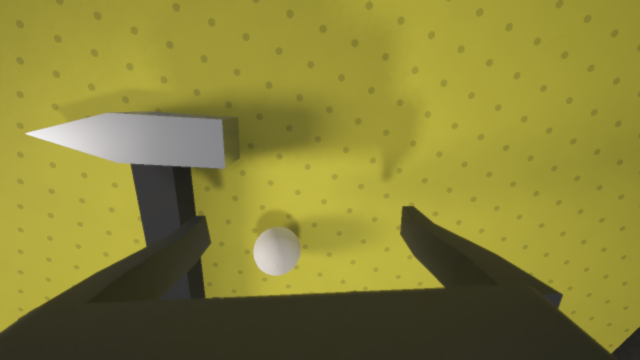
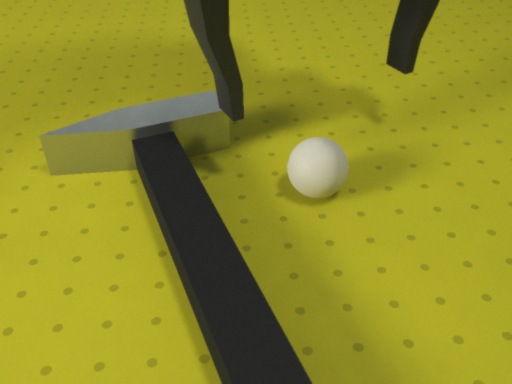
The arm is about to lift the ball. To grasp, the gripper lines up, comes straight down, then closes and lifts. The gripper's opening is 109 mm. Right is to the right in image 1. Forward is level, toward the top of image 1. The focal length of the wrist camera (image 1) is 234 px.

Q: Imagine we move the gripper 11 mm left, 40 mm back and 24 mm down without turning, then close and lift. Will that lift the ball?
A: Yes.

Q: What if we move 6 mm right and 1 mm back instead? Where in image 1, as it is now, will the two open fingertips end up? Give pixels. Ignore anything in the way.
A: (219, 230) and (411, 221)

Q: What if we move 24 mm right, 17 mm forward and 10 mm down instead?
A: (252, 194) and (438, 186)

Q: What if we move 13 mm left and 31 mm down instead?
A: (209, 206) and (367, 199)

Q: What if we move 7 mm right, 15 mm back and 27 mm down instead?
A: (238, 228) and (394, 221)
